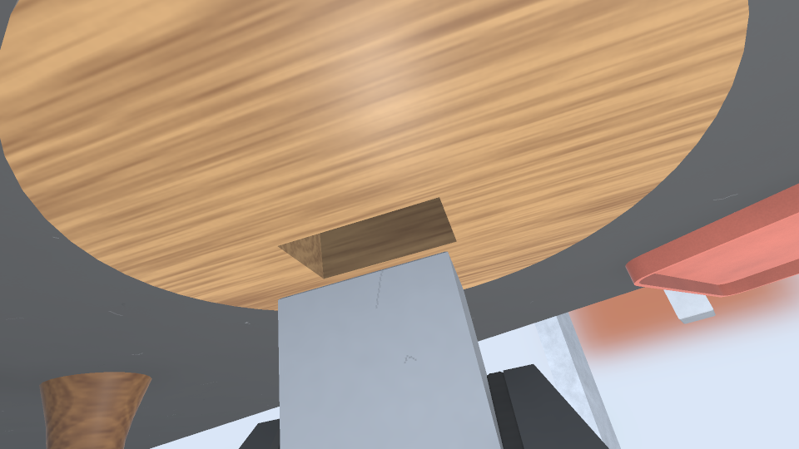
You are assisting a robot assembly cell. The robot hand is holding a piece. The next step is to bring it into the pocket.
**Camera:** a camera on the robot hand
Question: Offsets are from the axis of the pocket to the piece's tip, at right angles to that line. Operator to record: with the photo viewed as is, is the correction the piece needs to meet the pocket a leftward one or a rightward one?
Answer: Rightward
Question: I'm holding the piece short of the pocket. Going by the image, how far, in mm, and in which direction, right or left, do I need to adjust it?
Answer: 1 mm, right
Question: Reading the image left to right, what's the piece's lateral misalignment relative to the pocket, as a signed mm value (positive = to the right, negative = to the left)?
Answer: -1 mm
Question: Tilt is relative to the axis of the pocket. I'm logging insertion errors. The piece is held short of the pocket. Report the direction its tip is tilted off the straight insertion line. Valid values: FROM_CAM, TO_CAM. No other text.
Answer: FROM_CAM
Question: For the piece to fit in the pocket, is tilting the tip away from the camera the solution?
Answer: No
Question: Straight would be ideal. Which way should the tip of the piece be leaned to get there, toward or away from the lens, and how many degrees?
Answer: Toward the lens, 2.4°
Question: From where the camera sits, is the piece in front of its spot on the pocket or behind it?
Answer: in front
